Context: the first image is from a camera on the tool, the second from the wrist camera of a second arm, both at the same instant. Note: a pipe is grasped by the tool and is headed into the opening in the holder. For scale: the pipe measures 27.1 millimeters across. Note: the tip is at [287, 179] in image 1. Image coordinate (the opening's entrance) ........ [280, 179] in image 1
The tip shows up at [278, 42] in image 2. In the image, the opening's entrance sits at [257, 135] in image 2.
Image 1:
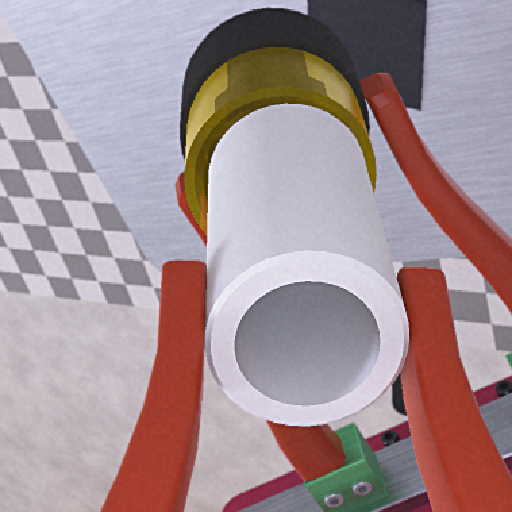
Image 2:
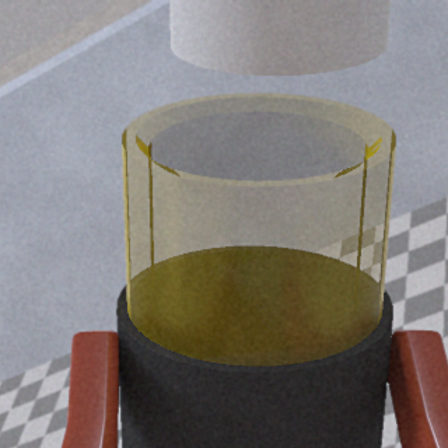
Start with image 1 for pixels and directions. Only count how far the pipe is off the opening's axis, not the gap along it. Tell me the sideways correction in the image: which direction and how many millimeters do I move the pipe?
Left, 1.2 mm
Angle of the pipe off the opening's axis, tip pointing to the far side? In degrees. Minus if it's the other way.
-1
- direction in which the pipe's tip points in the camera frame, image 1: [0.03, -0.51, 0.86]
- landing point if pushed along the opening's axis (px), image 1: [283, 156]
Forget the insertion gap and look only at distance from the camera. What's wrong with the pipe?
Too close to the camera.
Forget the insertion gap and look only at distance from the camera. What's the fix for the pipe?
Move it away from the camera.
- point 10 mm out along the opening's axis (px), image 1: [282, 201]
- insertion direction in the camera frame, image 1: [0.02, -0.50, 0.87]
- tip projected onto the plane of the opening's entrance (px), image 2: [275, 125]
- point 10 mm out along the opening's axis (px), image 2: [259, 57]
